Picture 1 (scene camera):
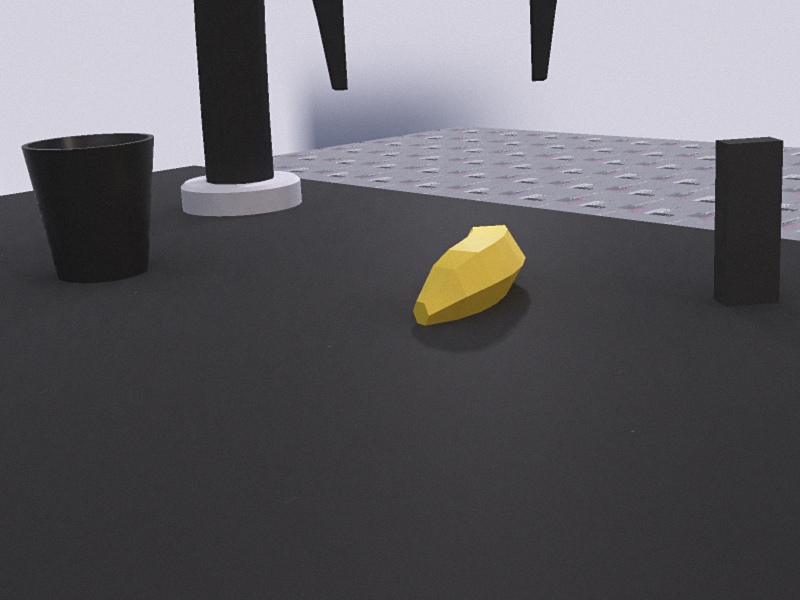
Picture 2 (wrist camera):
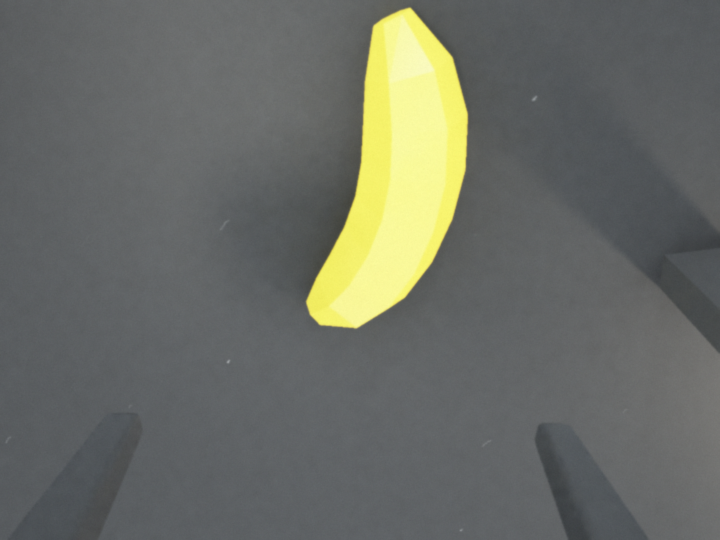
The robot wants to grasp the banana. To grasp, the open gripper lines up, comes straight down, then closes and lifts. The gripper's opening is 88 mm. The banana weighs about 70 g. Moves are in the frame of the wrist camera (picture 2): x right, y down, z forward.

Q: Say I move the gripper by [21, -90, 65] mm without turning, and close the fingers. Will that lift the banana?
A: Yes.

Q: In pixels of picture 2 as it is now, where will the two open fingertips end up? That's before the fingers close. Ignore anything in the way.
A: [278, 104] and [537, 113]
